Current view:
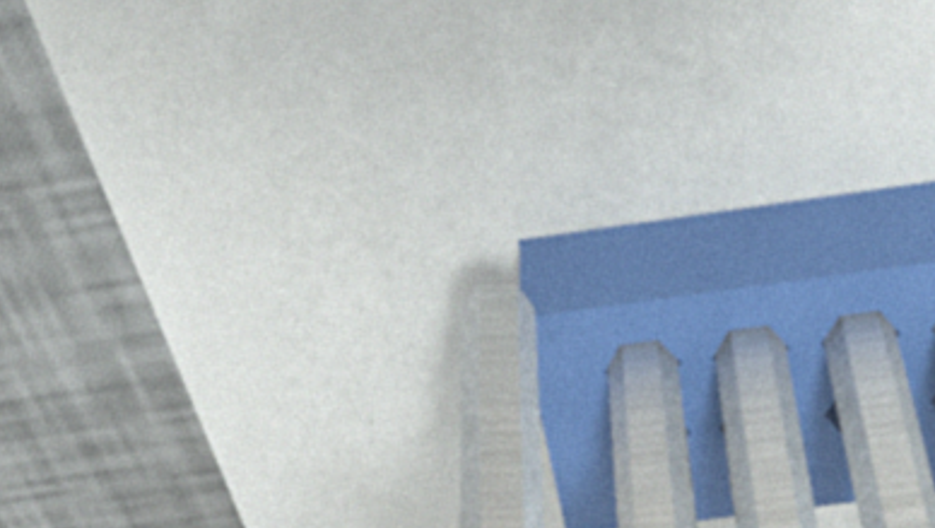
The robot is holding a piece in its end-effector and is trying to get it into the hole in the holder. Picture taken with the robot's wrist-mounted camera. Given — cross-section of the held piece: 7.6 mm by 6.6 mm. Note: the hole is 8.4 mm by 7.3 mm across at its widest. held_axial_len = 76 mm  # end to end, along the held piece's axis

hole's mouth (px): (862, 410)
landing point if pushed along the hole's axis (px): (498, 292)
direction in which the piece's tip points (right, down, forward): [-0.01, -0.70, 0.71]
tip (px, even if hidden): (498, 307)
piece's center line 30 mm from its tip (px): (501, 510)
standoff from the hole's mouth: 2.4 mm
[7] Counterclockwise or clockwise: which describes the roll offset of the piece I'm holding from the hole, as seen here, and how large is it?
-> Clockwise, 10°.
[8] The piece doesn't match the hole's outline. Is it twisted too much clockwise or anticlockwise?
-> clockwise
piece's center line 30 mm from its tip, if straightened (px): (497, 517)
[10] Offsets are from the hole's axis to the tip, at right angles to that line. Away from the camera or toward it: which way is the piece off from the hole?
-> toward
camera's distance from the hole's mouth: 19.1 cm
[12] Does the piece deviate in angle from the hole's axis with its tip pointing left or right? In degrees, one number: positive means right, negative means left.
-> -1
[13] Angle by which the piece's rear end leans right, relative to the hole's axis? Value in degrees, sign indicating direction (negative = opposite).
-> 1
